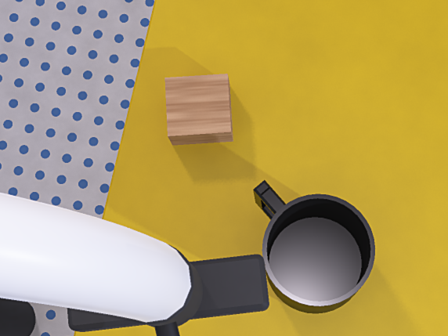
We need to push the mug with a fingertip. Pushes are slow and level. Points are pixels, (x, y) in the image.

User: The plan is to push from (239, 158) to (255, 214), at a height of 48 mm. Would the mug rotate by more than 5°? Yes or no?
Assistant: Yes

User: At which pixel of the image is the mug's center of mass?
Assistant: (311, 252)

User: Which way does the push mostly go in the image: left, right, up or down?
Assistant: down
